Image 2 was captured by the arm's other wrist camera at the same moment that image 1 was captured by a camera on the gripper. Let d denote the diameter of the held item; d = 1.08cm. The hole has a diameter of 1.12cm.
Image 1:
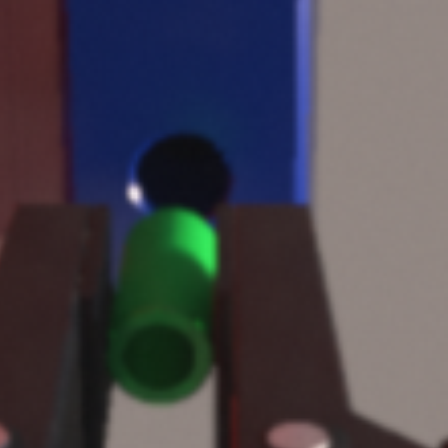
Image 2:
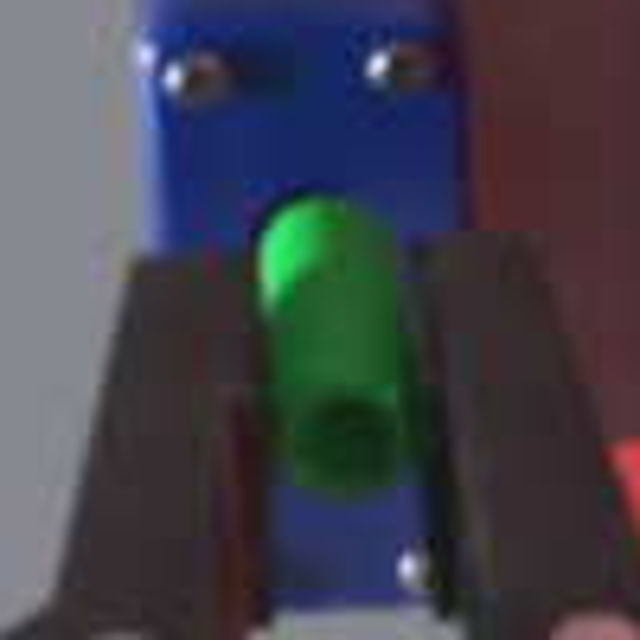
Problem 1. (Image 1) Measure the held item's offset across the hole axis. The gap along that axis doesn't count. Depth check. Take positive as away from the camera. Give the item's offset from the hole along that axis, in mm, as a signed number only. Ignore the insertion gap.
+5
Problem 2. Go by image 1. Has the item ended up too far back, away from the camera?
Yes
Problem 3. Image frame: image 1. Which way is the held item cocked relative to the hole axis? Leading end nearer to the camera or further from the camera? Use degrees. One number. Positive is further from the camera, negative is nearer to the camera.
+2.3
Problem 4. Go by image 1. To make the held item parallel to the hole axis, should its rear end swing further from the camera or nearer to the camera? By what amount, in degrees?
2.3 degrees further
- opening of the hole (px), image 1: (181, 179)
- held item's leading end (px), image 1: (170, 254)
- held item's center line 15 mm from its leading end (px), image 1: (164, 308)
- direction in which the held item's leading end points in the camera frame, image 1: [0.01, -0.36, 0.93]
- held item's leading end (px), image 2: (328, 256)
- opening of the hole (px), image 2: (317, 248)
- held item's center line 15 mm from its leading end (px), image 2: (336, 351)
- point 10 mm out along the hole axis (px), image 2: (319, 301)
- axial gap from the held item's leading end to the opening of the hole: 11 mm
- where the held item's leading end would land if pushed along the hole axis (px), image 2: (325, 200)
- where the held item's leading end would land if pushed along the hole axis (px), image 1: (173, 216)
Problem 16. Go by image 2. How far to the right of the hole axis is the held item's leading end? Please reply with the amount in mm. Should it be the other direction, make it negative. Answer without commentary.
+1
